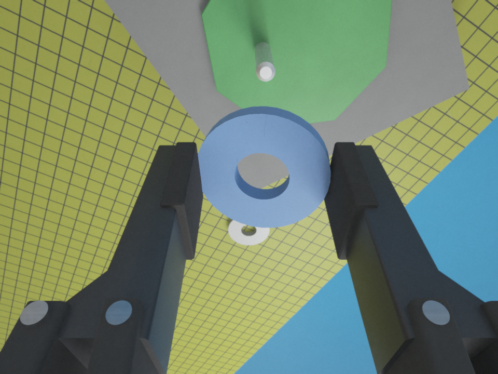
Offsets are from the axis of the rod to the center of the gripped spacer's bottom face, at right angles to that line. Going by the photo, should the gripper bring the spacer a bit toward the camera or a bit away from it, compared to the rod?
A bit toward the camera, 5.2 mm.
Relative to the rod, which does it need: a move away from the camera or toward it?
toward
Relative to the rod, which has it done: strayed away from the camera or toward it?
away
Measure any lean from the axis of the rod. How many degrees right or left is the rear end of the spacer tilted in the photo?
8° left.
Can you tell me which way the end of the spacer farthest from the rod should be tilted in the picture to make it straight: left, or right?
Right
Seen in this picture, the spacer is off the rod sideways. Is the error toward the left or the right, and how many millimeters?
Toward the left, 5.1 mm
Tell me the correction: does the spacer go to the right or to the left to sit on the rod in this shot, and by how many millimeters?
To the right, 5.1 millimeters
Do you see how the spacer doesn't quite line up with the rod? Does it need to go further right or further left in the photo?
It needs to go further right.
